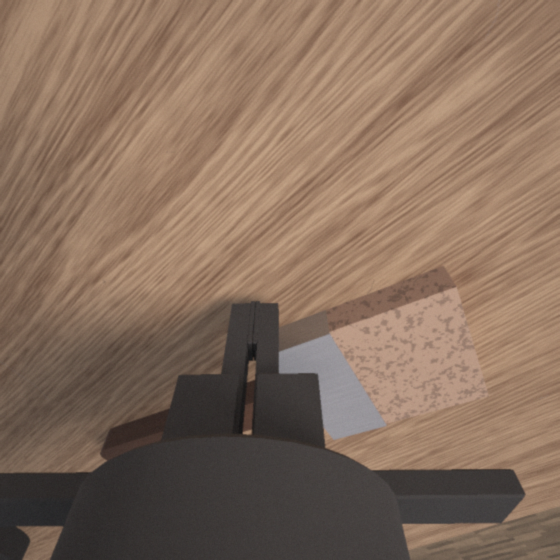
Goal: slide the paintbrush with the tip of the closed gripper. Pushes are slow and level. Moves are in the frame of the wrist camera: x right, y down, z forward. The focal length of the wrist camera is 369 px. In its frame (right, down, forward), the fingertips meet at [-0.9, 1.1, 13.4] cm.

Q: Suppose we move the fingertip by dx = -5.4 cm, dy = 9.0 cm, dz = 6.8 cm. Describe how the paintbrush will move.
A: It slides, and turns counterclockwise by about 20° (seen from above).

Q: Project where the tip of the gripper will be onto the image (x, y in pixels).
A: [166, 463]

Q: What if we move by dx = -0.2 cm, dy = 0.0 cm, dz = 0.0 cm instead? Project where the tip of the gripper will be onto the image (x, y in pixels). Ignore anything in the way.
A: [250, 309]
